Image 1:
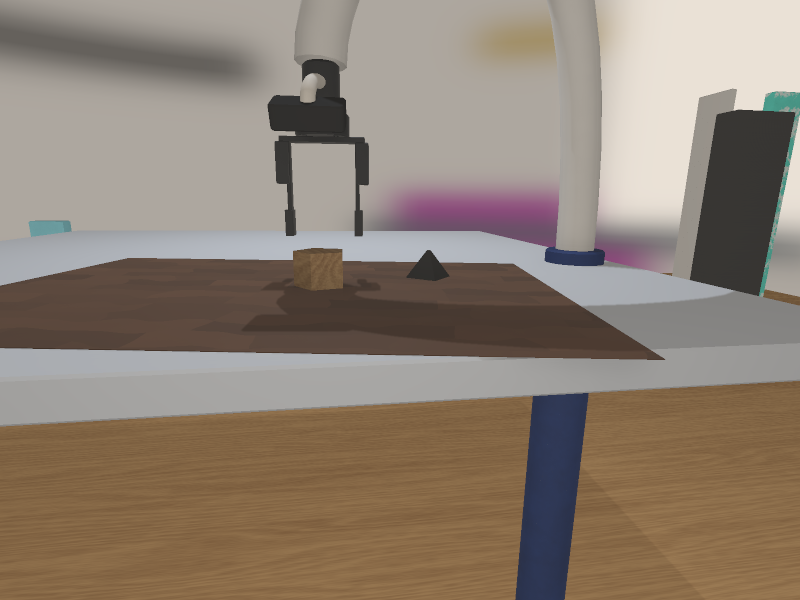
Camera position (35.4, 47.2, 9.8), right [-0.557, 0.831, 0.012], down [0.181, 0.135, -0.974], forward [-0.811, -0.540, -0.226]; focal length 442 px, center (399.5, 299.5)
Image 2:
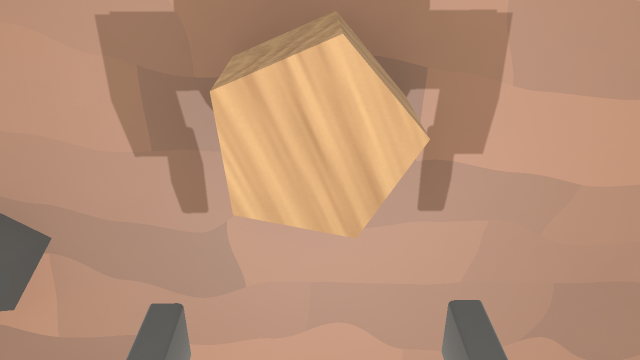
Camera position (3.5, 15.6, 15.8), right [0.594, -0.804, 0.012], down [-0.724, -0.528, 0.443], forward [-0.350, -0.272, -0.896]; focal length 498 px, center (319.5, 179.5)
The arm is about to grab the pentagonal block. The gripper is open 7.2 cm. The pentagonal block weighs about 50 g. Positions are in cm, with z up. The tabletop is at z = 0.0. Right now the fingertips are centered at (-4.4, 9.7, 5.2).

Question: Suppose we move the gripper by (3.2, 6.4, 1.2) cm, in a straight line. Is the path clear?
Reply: Yes

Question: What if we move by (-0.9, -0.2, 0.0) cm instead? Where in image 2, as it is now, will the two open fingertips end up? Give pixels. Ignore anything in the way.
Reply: (176, 352) and (426, 349)

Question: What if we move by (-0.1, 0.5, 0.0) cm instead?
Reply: (171, 325) and (429, 322)

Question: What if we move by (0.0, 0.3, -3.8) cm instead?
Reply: (205, 249) and (412, 247)
